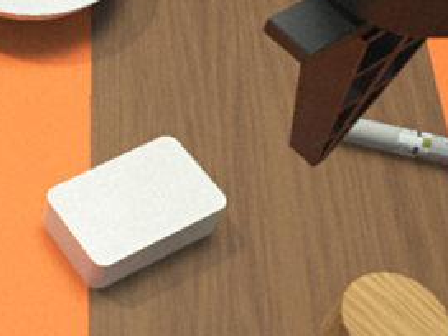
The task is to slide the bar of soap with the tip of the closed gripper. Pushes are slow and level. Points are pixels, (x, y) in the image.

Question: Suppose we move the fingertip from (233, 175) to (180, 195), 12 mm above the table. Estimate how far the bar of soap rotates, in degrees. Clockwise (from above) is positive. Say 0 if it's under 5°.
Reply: 0
